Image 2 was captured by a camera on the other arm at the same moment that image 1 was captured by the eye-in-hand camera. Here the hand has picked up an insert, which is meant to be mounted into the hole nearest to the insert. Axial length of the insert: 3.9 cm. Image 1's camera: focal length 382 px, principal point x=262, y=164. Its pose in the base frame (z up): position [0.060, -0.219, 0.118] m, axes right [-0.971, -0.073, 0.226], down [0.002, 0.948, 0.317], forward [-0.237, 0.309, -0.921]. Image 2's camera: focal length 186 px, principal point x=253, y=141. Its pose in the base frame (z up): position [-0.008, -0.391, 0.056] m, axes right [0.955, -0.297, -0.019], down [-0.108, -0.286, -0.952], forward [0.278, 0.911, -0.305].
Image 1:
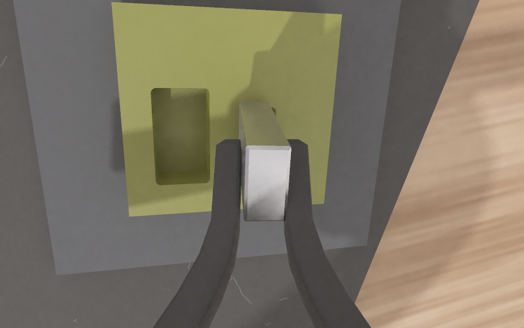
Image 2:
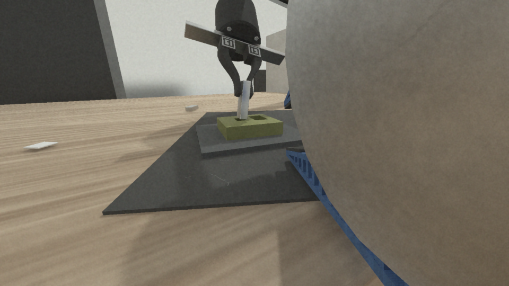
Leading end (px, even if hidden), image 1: x=253, y=127
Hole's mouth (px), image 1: x=258, y=136
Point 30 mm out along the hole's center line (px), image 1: x=290, y=172
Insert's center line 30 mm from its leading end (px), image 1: x=262, y=167
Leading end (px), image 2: x=241, y=118
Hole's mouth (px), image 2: x=239, y=119
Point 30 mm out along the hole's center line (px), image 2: x=238, y=90
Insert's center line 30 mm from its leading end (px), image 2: x=244, y=90
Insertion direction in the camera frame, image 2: [0.02, 0.95, 0.30]
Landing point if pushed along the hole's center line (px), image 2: x=241, y=119
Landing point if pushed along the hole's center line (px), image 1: x=252, y=127
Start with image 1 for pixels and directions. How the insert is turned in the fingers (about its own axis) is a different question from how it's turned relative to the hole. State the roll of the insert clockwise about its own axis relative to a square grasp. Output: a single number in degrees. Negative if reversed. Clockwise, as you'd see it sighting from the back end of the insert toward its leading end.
2
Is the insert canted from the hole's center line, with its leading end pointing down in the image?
No
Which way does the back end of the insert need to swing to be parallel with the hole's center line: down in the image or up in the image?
Up
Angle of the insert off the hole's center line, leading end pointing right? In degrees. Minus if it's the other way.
8
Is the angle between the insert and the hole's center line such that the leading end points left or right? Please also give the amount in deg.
Right, 8 deg
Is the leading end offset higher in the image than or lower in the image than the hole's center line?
Higher
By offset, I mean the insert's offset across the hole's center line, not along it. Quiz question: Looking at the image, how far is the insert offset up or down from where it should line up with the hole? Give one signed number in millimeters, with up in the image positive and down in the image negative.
+2.7 mm
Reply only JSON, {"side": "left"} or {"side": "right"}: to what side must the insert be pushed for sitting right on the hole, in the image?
{"side": "right"}
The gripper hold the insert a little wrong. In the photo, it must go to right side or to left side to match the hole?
Right side
